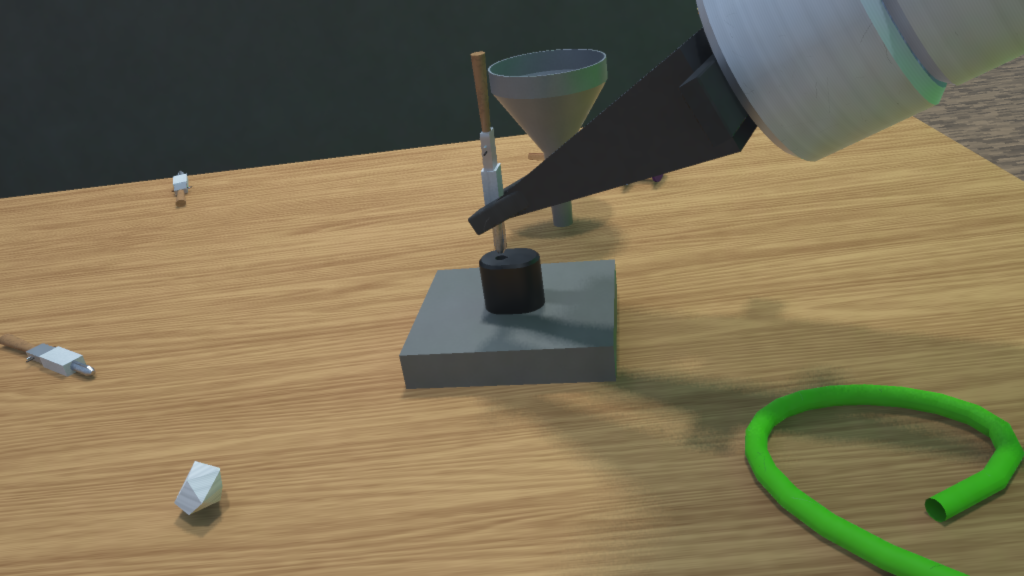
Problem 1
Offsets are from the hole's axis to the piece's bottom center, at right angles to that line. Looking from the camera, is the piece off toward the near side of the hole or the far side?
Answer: Near side
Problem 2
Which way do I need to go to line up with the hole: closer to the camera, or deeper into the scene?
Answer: Deeper into the scene.
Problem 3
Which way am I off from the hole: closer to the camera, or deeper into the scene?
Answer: Closer to the camera.
